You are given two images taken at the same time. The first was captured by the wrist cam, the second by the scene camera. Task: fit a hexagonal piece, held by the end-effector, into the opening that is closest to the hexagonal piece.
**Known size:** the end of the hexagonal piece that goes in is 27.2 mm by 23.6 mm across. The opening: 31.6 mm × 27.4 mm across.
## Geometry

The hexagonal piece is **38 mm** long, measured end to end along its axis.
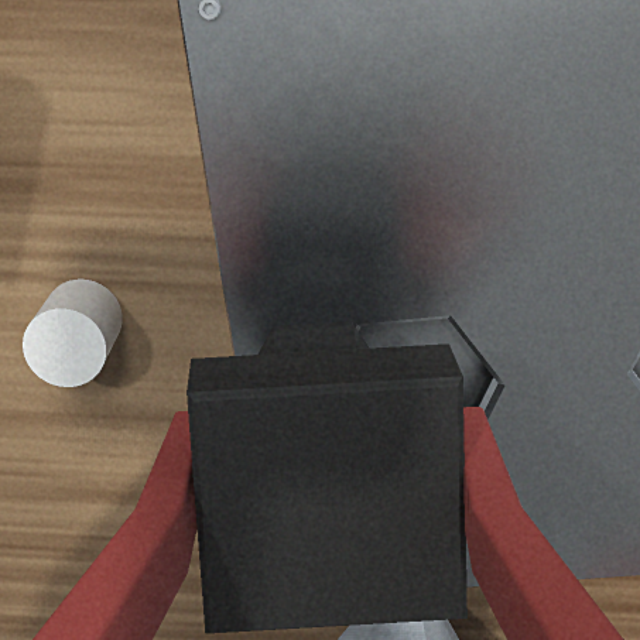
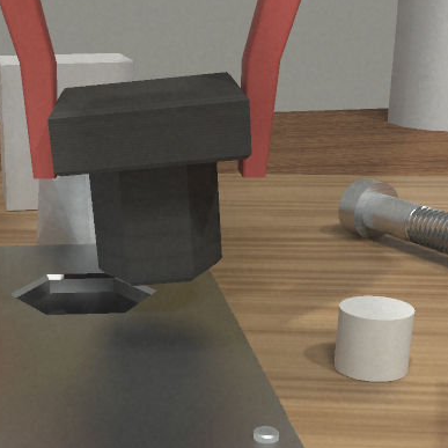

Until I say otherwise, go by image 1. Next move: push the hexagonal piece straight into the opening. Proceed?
Not yet. Tilt the hexagonal piece's rear end 5° left, pivoting on its leading end. Roll it 5° counterclockwise, as seen from its rear end. Shift the hexagonal piece 0.0175 m right and 0.0065 m to the far side. Then guide it straight in.
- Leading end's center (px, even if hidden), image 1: (315, 382)
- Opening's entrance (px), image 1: (412, 393)
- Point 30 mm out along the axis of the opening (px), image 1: (424, 489)
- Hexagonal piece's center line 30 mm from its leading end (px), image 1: (327, 478)
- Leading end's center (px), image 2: (160, 268)
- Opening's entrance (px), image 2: (83, 292)
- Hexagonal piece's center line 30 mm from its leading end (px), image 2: (149, 131)
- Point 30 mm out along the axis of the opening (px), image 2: (81, 162)
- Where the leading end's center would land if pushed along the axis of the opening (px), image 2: (160, 302)
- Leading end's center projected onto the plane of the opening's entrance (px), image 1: (316, 362)
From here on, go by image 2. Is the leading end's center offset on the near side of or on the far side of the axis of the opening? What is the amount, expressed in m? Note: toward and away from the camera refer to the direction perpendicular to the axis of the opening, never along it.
Near side, 0.0068 m
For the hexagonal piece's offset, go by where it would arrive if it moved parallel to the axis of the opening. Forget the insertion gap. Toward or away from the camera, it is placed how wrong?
Too much toward the camera
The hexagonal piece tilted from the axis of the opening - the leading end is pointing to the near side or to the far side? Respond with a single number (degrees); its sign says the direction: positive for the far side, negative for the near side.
0
